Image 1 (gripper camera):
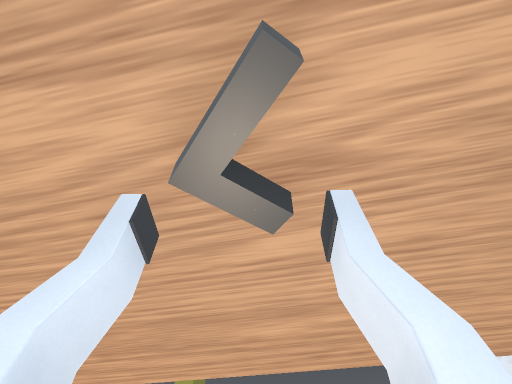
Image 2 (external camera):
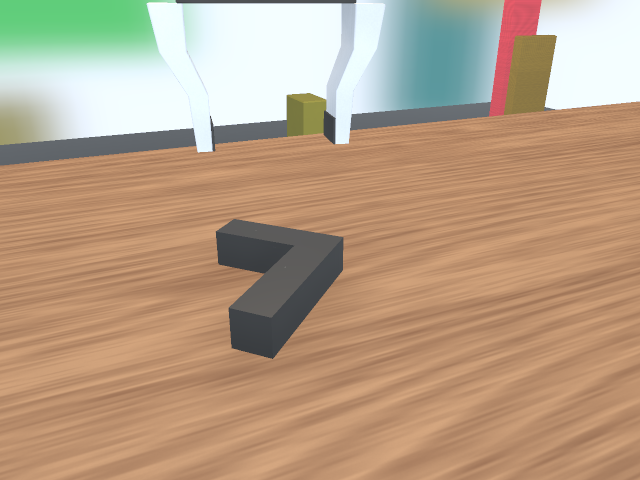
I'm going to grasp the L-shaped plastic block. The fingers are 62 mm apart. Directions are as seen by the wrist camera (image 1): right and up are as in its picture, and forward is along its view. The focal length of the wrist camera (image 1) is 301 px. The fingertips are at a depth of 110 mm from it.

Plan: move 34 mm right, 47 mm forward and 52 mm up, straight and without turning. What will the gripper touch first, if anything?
Nothing

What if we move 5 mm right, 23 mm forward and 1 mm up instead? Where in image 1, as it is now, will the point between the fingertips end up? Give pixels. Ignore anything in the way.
[252, 208]

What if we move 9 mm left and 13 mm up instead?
[212, 178]

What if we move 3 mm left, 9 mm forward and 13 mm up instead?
[231, 179]

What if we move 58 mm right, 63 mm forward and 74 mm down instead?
[344, 336]

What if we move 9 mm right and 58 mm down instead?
[262, 373]

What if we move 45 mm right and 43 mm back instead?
[430, 228]

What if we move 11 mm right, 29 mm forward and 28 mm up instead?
[265, 148]
